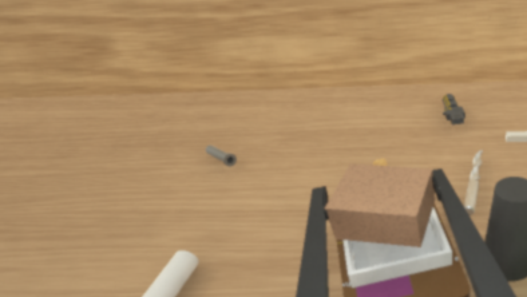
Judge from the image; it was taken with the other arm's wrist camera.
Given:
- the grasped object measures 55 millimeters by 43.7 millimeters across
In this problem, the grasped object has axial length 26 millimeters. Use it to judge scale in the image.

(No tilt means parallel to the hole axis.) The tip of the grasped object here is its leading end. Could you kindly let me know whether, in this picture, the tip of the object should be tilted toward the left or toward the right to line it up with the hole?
The tip should be tilted toward the left.

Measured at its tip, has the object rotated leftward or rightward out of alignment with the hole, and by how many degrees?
Rightward, 2.0°

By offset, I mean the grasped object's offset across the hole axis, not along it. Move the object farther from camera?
No

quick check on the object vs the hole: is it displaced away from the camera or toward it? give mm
away from the camera, 3.1 mm

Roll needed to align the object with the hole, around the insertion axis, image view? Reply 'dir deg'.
ccw 26.4

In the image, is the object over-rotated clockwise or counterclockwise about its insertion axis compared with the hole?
clockwise

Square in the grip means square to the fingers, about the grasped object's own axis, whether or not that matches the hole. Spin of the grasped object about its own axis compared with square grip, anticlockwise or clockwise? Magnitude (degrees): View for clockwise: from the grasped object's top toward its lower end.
23.9° clockwise

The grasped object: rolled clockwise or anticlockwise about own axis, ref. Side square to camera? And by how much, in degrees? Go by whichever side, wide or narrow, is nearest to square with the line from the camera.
24.4° clockwise
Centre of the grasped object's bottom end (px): (387,218)
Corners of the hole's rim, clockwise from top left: (347,222), (426,206), (442,248), (355,267)
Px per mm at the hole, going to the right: 1.5
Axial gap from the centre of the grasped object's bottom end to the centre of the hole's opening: 11.8 mm
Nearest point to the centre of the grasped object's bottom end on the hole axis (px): (391,221)
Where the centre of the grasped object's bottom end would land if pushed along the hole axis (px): (389,232)
